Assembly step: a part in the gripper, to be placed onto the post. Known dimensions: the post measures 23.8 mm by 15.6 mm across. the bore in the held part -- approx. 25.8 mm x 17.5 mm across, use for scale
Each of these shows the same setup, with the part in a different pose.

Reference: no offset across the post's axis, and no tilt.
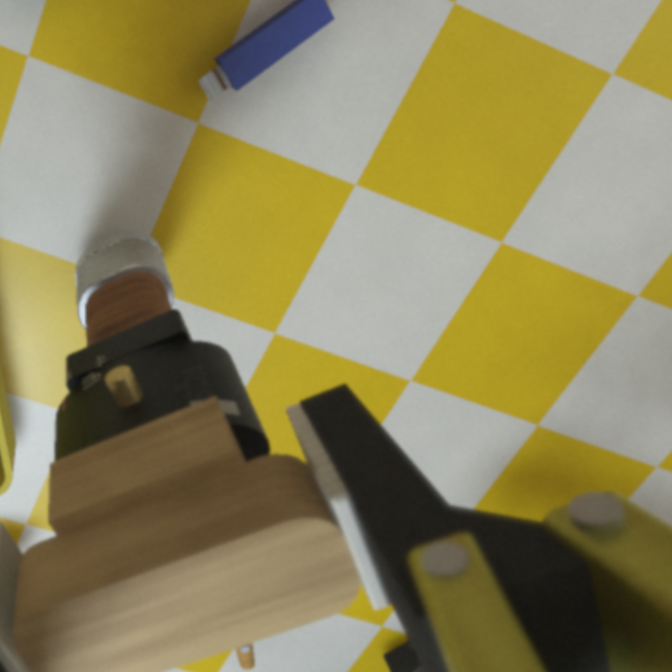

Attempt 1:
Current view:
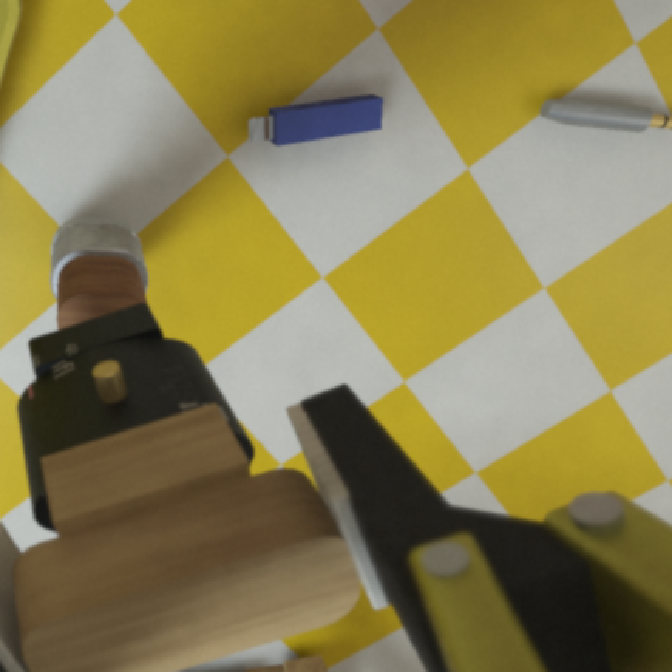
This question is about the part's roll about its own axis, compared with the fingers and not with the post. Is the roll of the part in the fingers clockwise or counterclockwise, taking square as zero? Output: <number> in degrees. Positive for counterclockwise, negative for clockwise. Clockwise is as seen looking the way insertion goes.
-10

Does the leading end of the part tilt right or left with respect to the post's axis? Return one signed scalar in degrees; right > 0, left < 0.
-8
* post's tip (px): (103, 322)
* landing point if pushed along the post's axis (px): (95, 327)
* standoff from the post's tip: 17 mm

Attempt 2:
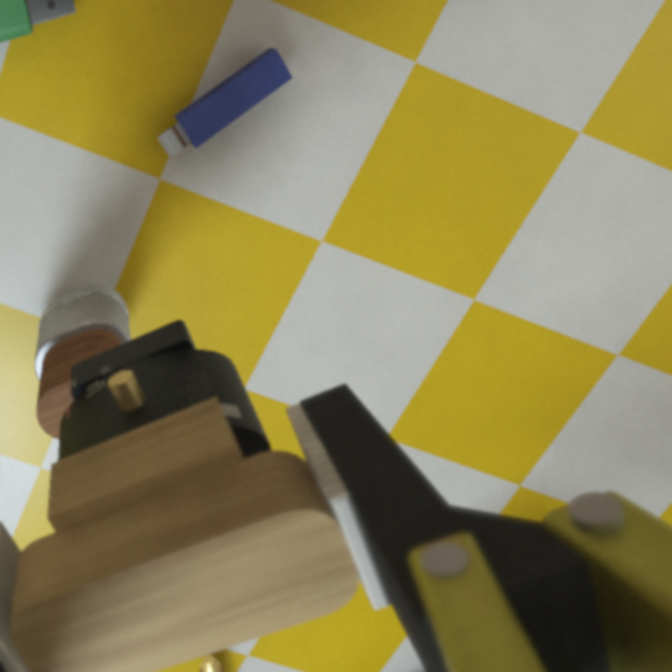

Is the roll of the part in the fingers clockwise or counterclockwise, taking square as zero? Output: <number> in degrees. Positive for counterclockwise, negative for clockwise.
0

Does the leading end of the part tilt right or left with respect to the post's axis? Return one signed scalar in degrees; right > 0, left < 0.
0
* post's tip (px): (83, 406)
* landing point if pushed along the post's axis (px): (142, 376)
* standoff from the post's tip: 1 mm
